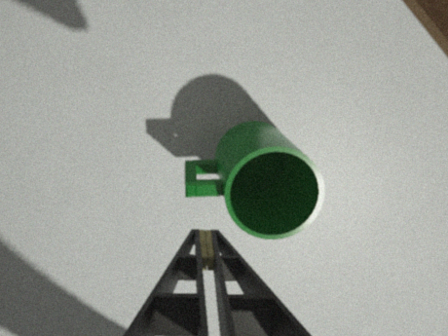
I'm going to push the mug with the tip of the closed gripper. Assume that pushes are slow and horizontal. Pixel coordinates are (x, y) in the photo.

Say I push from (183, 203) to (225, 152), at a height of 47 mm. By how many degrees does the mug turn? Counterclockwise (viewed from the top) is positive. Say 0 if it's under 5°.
-40
